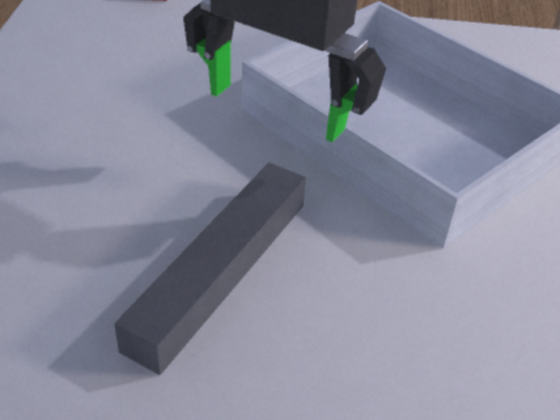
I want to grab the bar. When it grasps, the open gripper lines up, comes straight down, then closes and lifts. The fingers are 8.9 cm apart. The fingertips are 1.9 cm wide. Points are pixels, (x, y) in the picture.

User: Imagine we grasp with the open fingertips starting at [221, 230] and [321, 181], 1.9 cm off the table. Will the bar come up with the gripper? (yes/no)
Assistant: no
